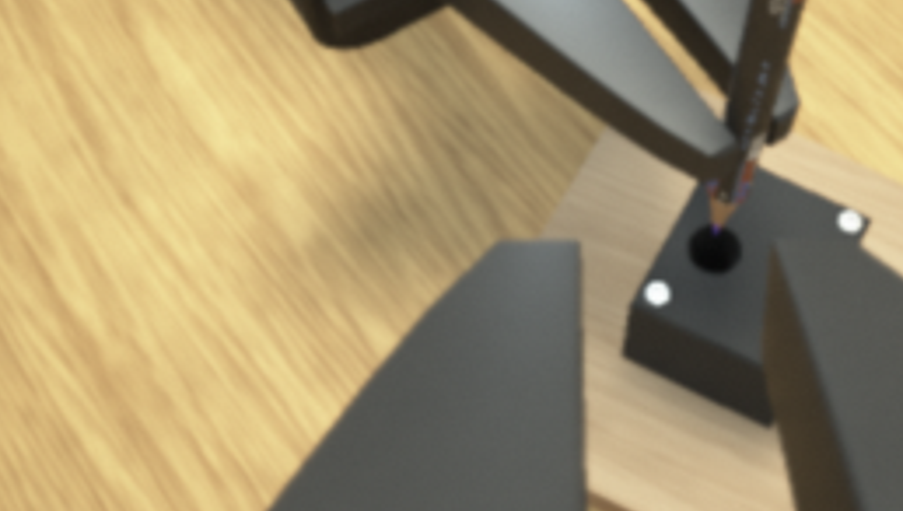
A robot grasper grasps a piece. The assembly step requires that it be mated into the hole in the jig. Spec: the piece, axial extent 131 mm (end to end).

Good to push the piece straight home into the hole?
Yes. It's lined up and straight, so push it straight in.

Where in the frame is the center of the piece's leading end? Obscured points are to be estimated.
(715, 230)

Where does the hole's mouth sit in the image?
(714, 249)

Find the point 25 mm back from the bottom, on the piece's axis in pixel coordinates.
(728, 186)

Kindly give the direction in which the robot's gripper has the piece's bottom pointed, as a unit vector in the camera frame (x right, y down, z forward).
[-0.01, 0.49, 0.87]

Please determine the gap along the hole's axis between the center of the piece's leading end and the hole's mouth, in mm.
13.5

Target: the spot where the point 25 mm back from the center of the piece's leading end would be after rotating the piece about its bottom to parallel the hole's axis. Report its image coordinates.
(728, 186)

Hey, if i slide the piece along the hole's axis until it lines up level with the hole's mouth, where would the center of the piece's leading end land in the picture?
(709, 252)
